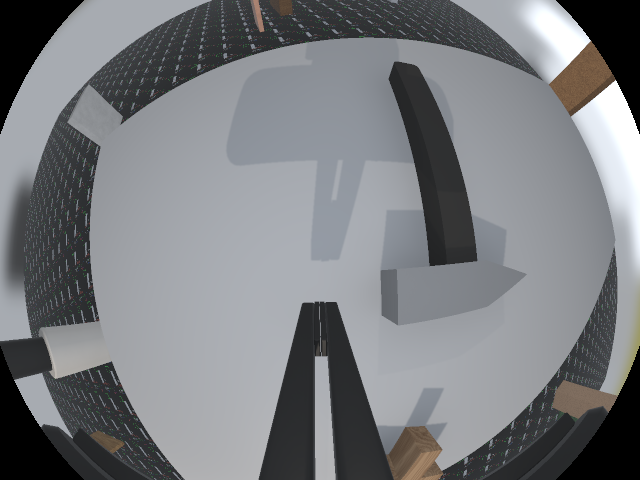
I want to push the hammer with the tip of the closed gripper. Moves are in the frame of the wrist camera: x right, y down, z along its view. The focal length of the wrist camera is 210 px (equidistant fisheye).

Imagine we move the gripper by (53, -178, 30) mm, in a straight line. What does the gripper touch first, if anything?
Nothing

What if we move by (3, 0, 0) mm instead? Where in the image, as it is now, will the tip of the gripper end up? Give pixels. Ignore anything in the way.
(326, 309)
